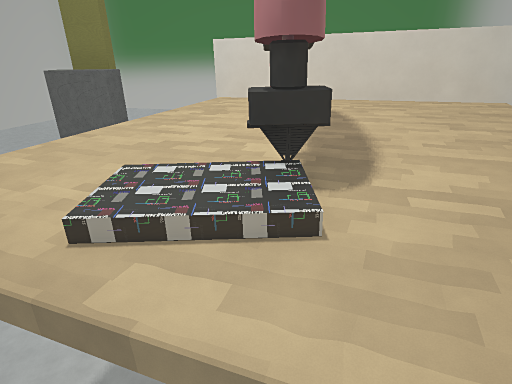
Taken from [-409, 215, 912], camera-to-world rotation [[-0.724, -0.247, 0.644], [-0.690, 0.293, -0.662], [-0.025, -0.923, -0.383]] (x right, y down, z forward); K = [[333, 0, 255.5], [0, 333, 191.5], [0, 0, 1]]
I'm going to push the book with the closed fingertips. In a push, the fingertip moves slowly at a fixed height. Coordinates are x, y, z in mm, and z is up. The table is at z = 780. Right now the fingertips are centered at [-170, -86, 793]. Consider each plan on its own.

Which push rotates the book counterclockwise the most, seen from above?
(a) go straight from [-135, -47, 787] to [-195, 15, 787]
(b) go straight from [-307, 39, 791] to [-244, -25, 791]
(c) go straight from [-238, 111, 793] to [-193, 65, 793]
(b)

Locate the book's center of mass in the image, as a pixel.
[205, 194]

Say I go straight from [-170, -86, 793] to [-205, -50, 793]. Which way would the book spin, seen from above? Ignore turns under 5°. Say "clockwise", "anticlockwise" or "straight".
clockwise
